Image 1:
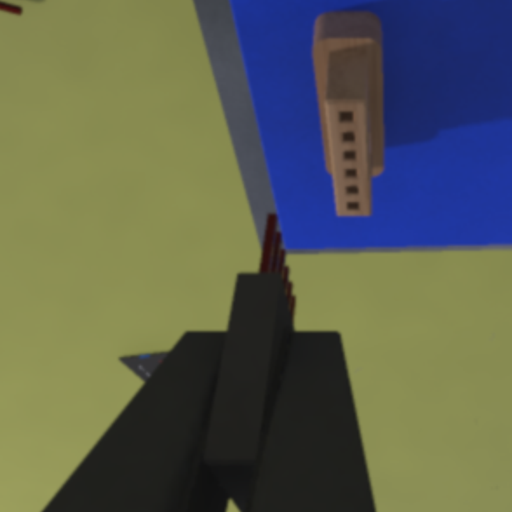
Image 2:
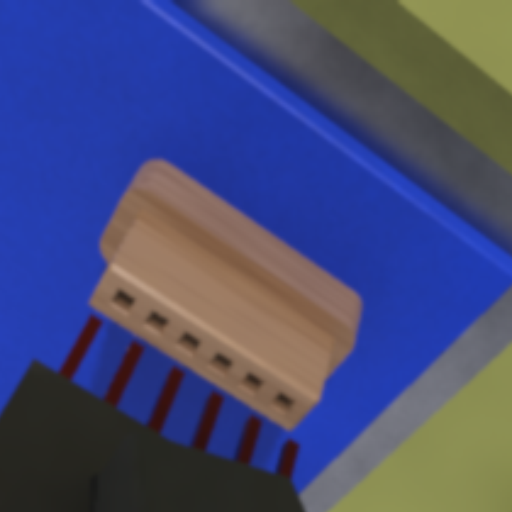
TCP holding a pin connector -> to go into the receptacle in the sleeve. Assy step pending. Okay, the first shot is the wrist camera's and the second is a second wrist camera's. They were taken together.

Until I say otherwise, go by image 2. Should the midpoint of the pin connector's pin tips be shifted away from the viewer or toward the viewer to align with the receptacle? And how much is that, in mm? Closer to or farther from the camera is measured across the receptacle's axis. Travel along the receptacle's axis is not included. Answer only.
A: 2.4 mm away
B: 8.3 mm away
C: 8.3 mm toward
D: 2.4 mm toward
B
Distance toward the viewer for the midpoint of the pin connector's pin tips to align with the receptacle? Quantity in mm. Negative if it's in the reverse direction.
-8.3
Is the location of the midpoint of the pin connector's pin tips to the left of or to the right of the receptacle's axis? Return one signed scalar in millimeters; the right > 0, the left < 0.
+0.3
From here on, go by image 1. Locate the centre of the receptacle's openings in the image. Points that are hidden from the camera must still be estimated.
[350, 165]
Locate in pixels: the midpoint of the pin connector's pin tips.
[283, 260]
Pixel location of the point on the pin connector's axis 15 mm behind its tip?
[268, 371]
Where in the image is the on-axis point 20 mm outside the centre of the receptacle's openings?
[348, 288]
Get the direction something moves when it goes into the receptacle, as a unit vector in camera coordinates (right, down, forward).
[-0.03, -0.78, 0.62]
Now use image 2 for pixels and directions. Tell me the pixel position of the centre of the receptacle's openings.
[205, 354]
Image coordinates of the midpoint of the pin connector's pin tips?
[196, 385]
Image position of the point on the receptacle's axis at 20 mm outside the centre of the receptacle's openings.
[146, 501]
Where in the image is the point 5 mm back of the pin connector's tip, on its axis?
[180, 426]
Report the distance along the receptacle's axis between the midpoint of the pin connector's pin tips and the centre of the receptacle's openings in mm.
14.7 mm
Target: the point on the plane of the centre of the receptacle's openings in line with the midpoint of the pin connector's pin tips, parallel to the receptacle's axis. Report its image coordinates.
[237, 282]
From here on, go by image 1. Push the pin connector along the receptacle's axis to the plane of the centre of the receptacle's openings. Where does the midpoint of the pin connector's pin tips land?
[291, 173]
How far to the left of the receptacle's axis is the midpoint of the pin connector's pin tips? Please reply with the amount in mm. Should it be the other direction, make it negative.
+8.0
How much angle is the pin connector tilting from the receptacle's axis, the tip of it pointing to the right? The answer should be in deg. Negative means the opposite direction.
+1
